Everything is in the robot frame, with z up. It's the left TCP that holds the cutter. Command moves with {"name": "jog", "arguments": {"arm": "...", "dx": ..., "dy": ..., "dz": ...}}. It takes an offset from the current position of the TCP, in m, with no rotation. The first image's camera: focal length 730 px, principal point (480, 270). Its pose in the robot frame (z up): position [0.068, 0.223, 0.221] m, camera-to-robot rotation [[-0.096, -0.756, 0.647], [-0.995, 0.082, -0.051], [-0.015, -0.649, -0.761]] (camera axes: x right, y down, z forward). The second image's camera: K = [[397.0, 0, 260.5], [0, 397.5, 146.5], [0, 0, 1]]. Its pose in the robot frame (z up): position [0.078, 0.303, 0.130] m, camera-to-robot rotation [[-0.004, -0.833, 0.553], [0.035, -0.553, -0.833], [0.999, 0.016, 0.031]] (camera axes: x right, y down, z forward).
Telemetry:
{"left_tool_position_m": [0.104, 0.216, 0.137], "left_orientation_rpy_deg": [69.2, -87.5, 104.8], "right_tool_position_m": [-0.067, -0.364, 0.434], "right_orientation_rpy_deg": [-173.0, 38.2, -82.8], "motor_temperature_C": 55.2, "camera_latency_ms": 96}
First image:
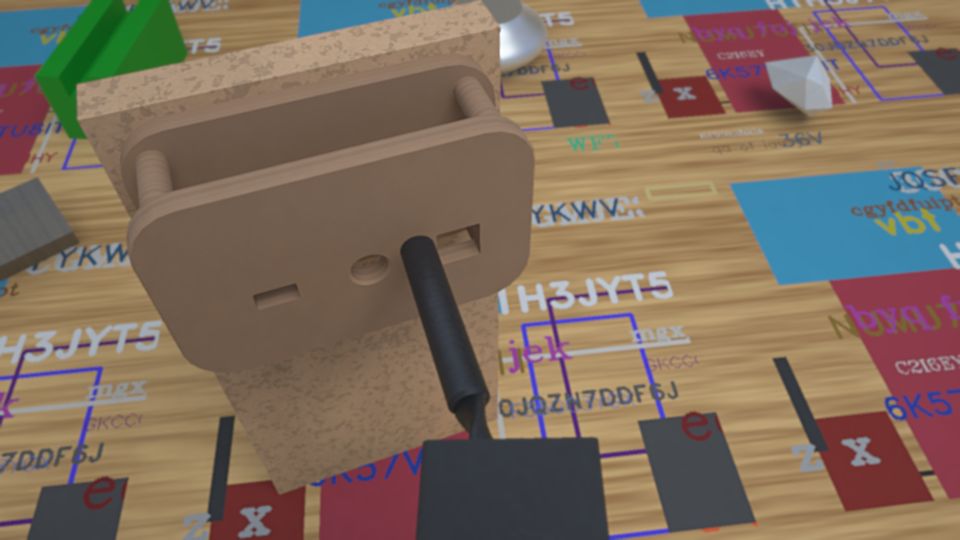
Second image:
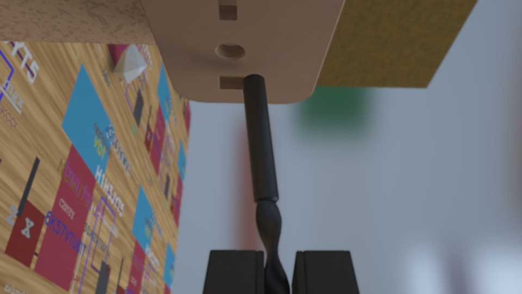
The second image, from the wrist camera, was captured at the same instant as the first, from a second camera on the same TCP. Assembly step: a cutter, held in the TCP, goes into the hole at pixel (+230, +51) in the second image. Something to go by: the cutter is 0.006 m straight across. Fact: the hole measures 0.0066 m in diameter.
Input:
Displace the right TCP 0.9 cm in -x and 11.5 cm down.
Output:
{"name": "jog", "arguments": {"arm": "right", "dx": -0.009, "dy": 0.000, "dz": -0.115}}
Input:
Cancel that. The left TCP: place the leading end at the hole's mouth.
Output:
{"name": "jog", "arguments": {"arm": "left", "dx": 0.001, "dy": 0.008, "dz": -0.006}}
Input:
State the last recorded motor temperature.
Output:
55.2 C
